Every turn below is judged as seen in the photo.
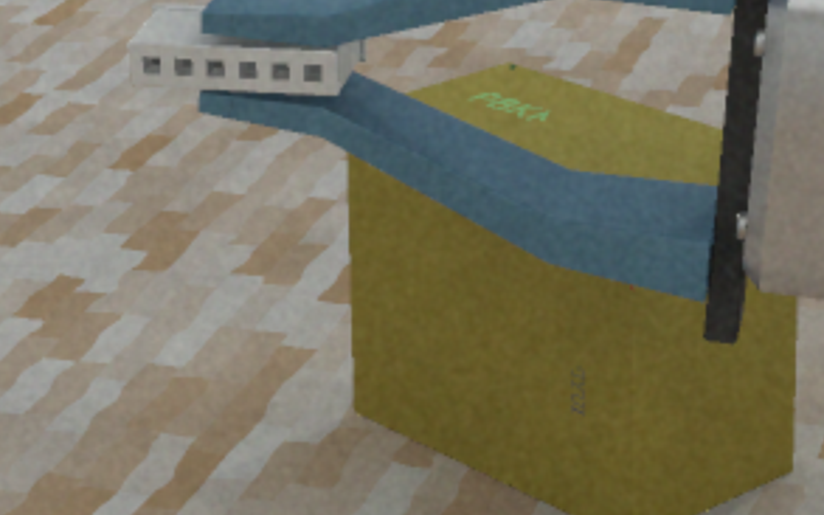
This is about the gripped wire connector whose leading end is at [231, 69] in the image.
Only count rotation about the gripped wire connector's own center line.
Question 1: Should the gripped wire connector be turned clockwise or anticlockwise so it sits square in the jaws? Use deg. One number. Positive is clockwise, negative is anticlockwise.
4
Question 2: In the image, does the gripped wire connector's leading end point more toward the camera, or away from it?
Toward
